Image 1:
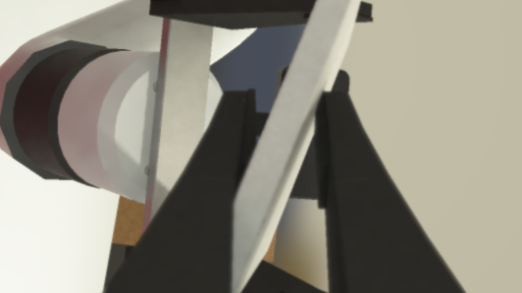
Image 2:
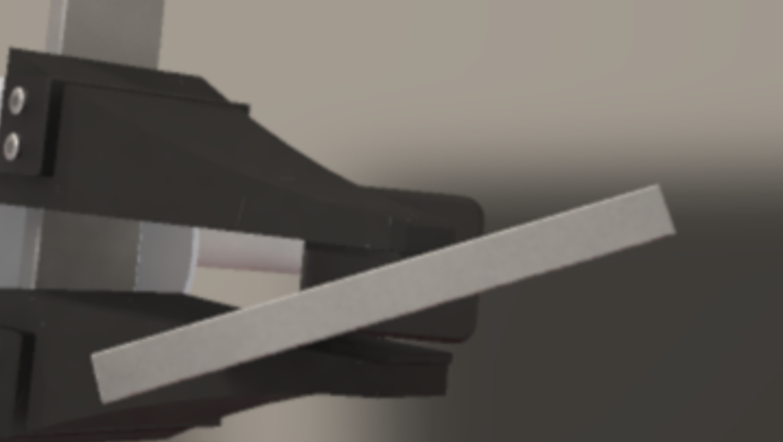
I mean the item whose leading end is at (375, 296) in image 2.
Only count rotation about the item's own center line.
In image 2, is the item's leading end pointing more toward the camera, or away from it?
toward
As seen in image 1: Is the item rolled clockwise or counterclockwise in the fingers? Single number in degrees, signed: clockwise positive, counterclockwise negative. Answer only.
21.8
